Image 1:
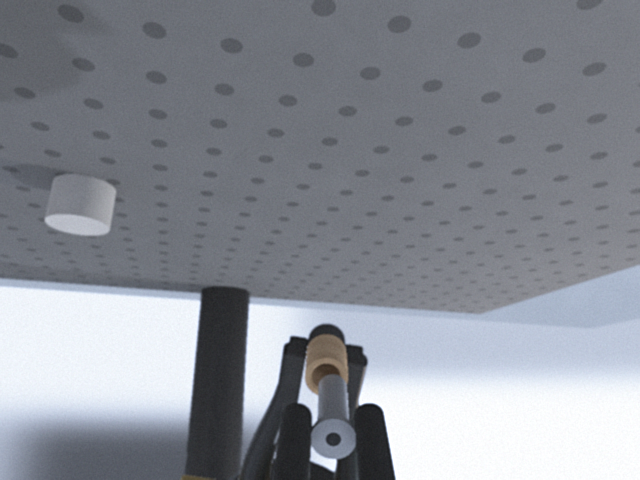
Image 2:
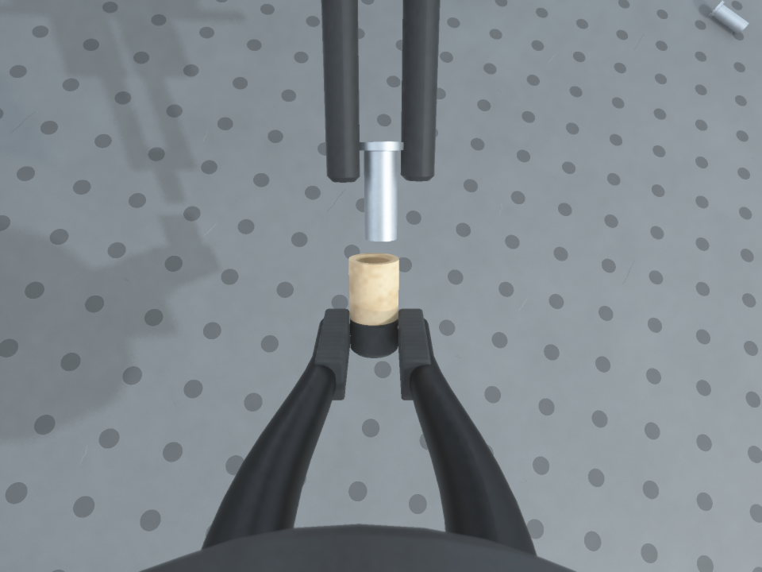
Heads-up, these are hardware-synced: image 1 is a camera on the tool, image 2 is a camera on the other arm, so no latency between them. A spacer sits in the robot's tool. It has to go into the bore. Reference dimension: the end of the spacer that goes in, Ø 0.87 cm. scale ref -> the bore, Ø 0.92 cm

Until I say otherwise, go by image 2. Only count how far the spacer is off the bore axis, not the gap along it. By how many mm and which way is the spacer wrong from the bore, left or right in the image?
1.9 mm right
